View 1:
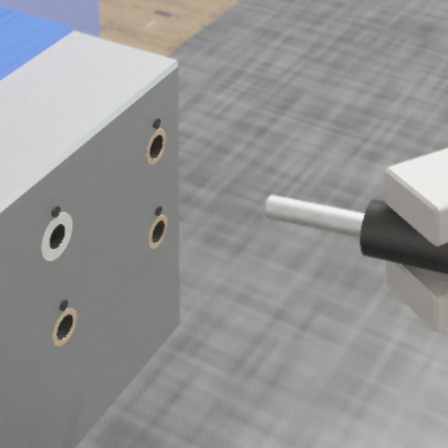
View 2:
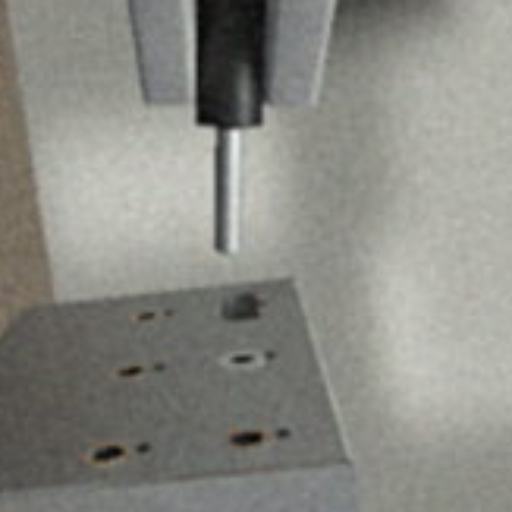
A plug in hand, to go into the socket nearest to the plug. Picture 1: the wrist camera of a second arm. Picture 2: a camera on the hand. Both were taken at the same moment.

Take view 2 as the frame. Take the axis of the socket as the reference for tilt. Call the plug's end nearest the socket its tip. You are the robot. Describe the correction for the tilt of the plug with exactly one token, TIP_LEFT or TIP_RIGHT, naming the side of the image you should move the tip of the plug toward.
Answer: TIP_RIGHT
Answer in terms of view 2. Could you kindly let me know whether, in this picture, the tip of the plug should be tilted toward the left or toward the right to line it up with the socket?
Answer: The tip should be tilted toward the right.
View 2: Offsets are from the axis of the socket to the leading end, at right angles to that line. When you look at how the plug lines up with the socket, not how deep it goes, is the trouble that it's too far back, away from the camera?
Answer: Yes
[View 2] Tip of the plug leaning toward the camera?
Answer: No
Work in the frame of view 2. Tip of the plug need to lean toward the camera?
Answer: Yes
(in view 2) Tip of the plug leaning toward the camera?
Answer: No
